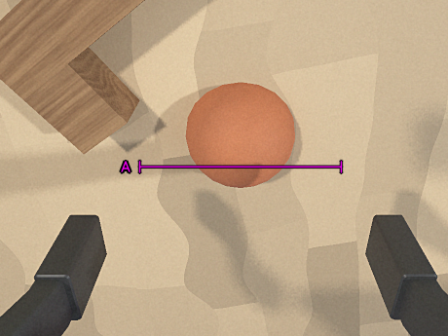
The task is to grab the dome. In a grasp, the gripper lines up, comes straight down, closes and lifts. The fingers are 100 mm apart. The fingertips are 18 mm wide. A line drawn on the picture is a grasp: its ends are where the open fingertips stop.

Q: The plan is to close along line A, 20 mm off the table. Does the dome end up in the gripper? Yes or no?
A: No
